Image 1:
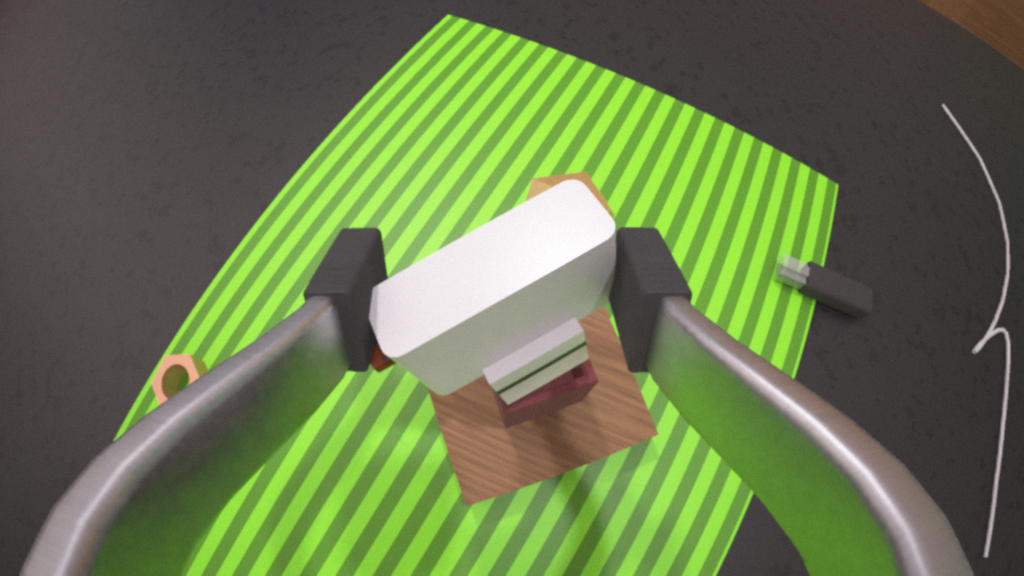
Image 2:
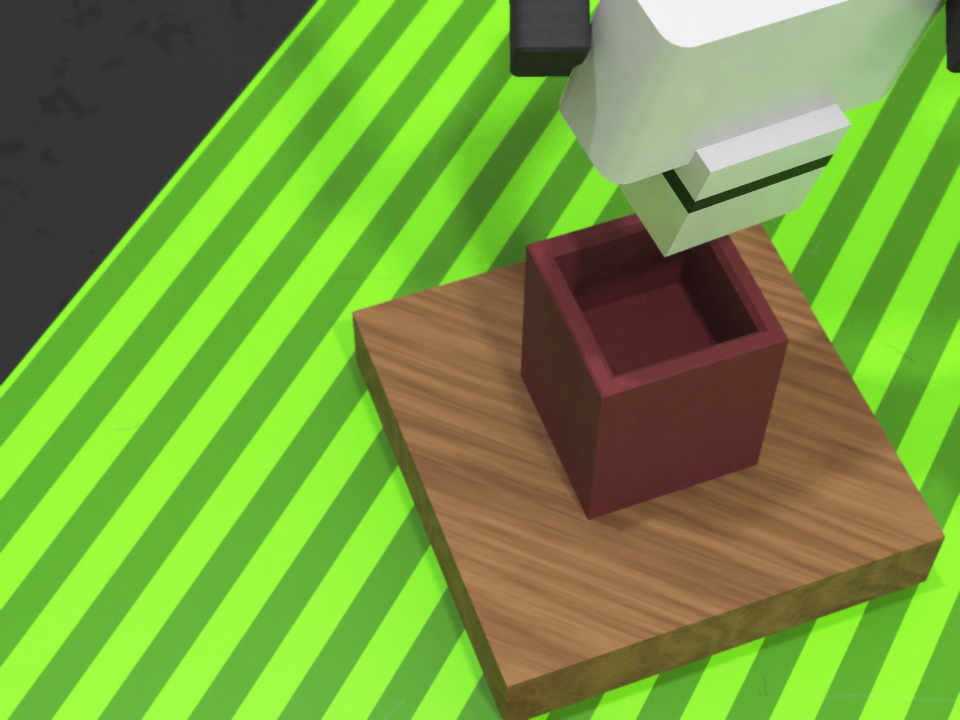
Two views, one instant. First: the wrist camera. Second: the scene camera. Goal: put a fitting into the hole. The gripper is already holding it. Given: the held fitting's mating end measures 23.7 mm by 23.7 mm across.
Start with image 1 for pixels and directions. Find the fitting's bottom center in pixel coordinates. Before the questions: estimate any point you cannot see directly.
(527, 346)

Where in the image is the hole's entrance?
(535, 352)

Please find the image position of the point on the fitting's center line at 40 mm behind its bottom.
(493, 277)

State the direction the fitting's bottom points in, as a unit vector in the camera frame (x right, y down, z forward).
[0.20, 0.45, 0.87]

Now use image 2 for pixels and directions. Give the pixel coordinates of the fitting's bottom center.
(688, 173)

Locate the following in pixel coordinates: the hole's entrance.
(655, 289)

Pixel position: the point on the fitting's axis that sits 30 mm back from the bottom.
(758, 38)

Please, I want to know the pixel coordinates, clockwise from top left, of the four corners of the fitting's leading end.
(585, 135), (711, 95), (790, 211), (664, 256)

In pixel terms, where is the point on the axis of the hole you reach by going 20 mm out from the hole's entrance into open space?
(667, 206)

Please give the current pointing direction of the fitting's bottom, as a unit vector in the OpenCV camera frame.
[-0.21, 0.50, 0.84]

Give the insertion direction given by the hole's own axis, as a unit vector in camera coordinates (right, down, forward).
[-0.01, 0.57, 0.82]

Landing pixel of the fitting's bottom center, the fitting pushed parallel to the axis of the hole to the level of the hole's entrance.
(673, 266)

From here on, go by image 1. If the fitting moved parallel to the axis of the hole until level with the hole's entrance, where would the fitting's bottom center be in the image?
(525, 366)

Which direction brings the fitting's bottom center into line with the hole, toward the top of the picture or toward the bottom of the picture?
up

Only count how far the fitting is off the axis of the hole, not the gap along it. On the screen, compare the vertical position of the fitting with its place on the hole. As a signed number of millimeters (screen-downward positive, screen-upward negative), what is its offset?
+4.4 mm

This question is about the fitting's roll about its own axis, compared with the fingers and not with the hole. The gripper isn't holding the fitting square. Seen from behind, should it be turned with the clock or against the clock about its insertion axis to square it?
It should be turned with the clock.

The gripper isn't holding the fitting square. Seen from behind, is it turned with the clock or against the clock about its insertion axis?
It's turned against the clock.

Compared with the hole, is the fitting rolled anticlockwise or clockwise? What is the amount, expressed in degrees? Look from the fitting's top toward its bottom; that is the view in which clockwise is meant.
anticlockwise, 9°

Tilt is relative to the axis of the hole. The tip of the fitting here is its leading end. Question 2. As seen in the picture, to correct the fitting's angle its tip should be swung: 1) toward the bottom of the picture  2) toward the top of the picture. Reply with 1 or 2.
2

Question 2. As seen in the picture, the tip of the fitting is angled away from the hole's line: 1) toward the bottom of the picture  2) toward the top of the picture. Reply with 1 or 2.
1
